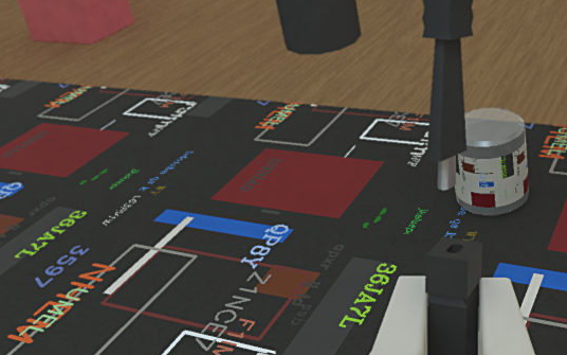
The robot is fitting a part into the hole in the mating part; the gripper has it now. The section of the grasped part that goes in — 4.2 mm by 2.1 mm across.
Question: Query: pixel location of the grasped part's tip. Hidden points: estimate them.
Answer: (446, 186)
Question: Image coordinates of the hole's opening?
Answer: (454, 248)
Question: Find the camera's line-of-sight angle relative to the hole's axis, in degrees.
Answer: 69.2°
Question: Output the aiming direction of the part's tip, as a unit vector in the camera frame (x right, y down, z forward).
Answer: [-0.01, 0.98, 0.20]
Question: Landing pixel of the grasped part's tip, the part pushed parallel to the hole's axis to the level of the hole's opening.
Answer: (445, 248)
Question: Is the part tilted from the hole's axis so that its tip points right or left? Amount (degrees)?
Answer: Right, 0.8°
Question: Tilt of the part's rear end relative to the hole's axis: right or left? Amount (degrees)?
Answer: Left, 0.8°
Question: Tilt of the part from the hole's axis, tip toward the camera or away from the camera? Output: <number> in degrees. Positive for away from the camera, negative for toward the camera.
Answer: +2.5
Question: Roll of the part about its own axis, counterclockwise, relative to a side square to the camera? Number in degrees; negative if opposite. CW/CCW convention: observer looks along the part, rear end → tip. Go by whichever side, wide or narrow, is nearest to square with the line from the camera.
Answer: -31.9
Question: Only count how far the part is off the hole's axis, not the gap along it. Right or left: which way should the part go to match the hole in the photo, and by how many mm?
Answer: Right, 2 mm
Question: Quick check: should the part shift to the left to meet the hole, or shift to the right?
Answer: It should shift to the right.
